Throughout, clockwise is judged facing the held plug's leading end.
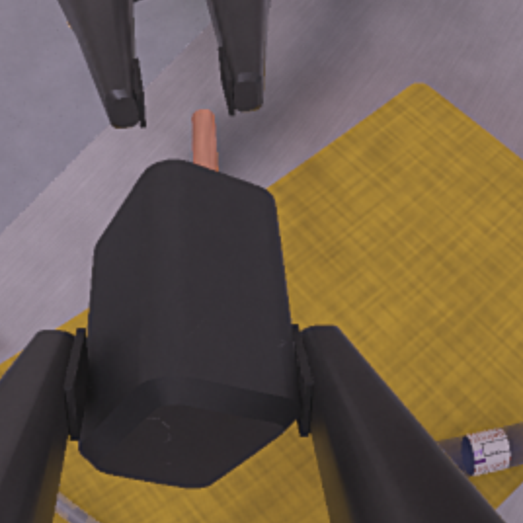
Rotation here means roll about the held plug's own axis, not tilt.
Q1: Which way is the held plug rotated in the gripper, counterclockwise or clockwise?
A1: Counterclockwise
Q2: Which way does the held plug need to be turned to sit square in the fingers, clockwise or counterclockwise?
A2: Clockwise
